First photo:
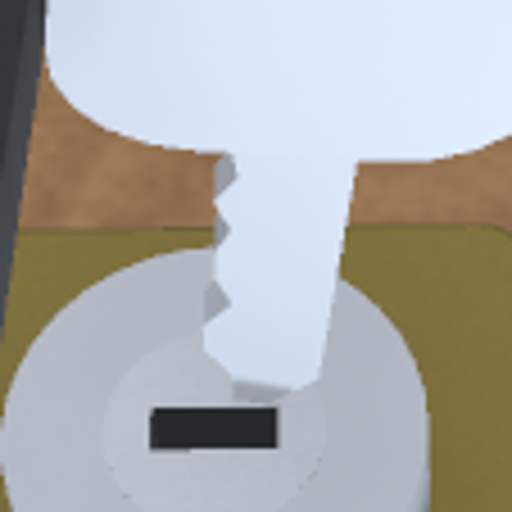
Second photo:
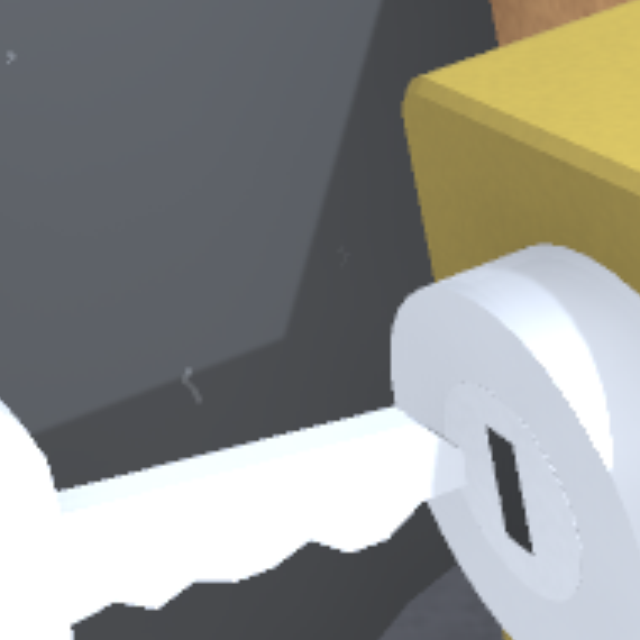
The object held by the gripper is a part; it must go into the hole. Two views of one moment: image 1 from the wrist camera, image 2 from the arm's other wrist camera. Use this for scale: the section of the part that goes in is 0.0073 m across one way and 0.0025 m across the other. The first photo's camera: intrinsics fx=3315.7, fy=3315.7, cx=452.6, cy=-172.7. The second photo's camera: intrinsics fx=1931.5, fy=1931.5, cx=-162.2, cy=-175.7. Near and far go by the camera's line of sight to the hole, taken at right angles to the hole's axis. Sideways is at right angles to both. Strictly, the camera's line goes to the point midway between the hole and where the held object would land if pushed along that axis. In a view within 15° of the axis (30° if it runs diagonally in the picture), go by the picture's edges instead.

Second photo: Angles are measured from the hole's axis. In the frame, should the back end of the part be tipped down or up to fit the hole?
down
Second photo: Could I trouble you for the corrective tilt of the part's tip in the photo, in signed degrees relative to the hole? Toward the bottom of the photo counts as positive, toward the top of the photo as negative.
-6.3°
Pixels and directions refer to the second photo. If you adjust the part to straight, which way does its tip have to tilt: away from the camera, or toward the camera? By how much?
Toward the camera, 3.6 degrees
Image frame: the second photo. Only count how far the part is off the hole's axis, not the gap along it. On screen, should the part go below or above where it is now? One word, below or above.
below
